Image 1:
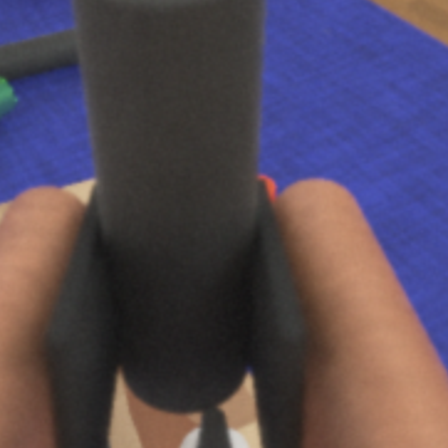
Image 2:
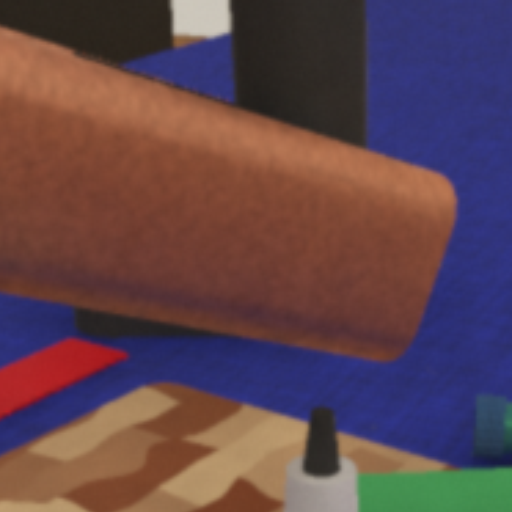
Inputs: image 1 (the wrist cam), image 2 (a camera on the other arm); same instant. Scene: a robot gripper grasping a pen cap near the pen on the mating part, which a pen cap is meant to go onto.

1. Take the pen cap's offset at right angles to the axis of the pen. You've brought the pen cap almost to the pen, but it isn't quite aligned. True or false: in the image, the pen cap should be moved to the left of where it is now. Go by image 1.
False
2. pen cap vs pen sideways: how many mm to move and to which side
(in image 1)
3.3 mm, right
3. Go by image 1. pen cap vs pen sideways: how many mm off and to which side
3.3 mm, left
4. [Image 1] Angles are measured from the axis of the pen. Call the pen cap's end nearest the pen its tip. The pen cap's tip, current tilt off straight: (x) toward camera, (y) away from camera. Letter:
y
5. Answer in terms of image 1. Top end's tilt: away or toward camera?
toward
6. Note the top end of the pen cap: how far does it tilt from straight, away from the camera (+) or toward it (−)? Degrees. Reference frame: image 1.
-3.4°
